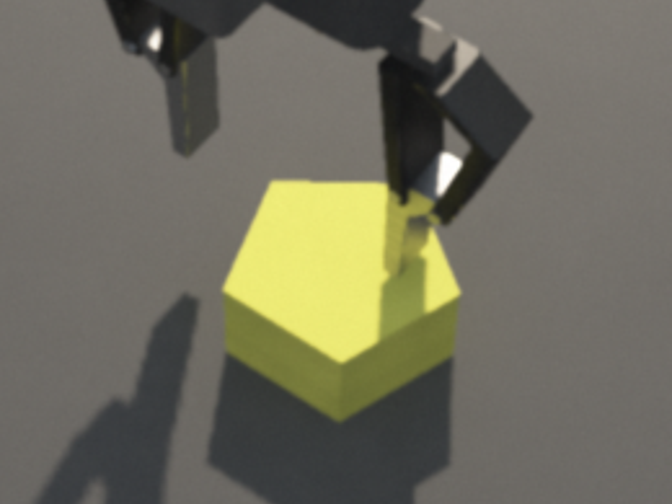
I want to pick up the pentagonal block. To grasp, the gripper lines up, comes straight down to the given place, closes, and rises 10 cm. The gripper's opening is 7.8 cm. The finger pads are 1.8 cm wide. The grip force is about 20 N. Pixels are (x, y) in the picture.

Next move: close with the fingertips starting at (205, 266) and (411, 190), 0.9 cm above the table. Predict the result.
It slips out as the fingers close.
